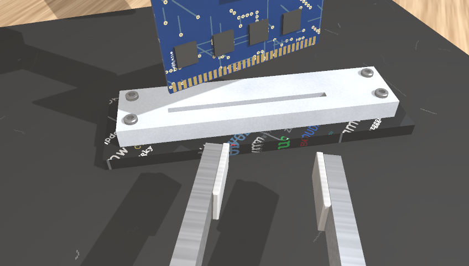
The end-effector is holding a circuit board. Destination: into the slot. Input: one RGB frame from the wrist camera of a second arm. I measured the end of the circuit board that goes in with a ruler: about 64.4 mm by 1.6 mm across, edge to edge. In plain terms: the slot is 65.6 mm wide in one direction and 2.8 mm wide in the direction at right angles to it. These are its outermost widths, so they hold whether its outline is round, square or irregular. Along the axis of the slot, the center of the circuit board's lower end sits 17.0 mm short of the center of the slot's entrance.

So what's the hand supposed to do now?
Turn the circuit board 19° clockwise, as seen from its top. Then slide it straight in.
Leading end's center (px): [248, 66]
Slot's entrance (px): [248, 102]
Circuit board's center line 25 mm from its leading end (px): [246, 4]
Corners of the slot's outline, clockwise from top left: [167, 108], [324, 92], [326, 96], [168, 112]
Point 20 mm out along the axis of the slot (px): [249, 60]
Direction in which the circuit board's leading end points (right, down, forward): [0.04, 0.72, 0.69]
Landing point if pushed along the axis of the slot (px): [247, 101]
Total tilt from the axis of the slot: 2°
